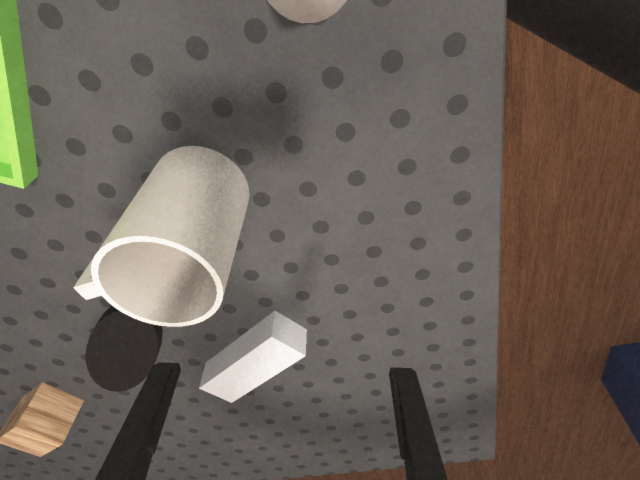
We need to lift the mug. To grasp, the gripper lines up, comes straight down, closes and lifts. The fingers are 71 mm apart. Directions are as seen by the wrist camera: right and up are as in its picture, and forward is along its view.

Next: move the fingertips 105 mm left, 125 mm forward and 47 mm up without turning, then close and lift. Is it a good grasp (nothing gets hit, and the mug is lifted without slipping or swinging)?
Yes.
